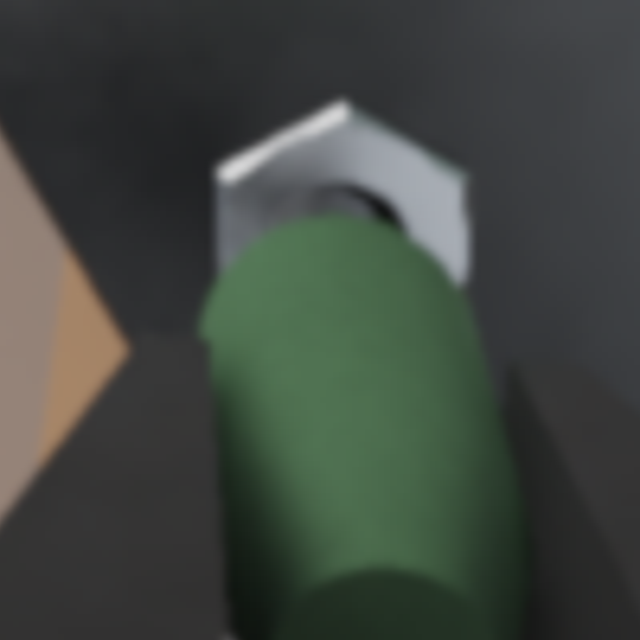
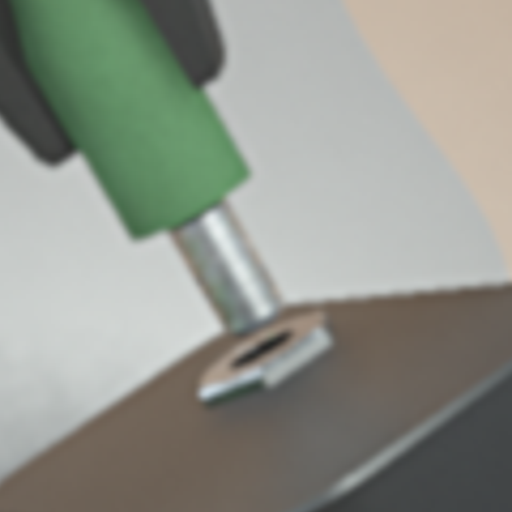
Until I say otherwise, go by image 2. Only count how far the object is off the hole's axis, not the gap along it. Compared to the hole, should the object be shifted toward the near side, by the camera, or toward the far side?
Toward the far side, 1.4 mm.
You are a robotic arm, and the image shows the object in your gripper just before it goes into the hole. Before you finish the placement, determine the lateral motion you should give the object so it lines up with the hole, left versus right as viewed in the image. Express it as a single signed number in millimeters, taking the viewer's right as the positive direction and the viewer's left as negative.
-0.9 mm
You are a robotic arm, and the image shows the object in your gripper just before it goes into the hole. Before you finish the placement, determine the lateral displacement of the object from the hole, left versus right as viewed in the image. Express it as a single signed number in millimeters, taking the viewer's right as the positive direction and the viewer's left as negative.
+0.9 mm
